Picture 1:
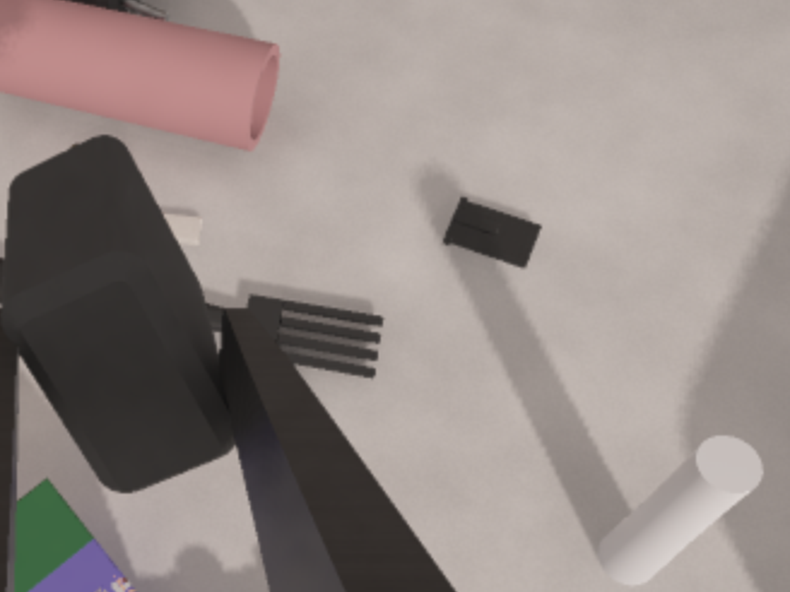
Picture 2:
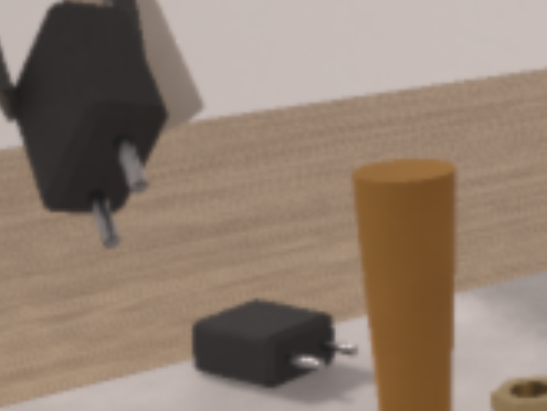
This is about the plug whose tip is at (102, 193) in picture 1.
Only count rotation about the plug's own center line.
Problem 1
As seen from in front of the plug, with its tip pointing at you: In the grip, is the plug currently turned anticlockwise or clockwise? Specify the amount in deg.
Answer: Clockwise, 28°
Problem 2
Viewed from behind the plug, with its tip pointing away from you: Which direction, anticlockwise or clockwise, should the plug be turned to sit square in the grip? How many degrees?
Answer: Clockwise, 28°
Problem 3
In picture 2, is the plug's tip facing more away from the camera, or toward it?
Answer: Toward
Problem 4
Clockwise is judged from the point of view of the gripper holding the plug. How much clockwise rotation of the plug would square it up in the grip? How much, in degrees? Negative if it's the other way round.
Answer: 28
